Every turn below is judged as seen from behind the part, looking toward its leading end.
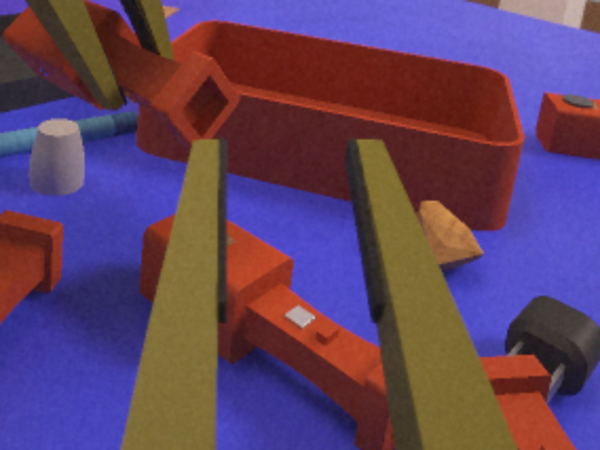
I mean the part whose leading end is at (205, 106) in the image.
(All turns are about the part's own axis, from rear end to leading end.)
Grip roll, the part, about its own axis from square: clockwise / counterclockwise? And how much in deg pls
clockwise, 20 degrees
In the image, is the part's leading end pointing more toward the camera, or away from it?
toward
